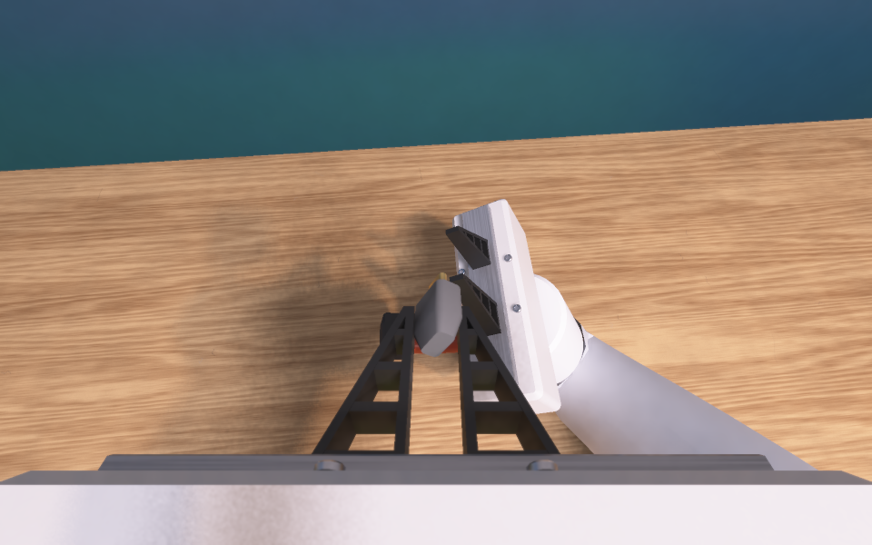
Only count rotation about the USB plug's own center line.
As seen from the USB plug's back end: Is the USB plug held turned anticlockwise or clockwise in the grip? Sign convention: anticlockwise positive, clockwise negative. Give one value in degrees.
-30.4
